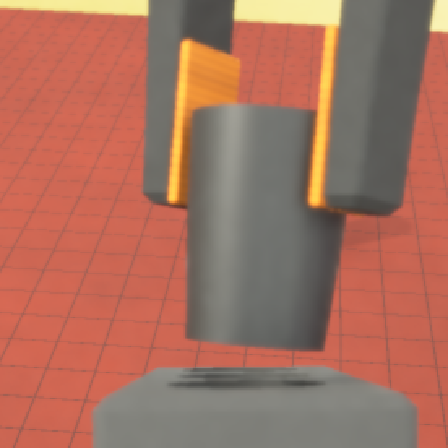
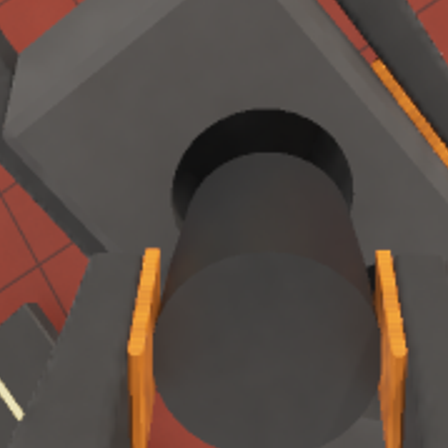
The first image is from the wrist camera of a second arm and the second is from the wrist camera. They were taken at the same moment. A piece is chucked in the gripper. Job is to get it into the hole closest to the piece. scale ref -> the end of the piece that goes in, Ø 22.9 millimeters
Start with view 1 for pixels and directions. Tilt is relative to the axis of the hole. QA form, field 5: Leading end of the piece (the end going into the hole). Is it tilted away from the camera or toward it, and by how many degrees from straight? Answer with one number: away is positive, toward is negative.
1.8°
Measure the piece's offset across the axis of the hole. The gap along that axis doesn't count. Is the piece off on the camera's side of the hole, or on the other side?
the other side
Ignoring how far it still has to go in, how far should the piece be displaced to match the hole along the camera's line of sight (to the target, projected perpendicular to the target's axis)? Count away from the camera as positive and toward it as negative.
-1.9 mm
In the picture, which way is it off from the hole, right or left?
right
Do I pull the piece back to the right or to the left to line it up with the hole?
left
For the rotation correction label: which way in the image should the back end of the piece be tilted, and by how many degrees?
Left, 5.6°
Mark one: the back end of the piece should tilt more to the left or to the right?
left
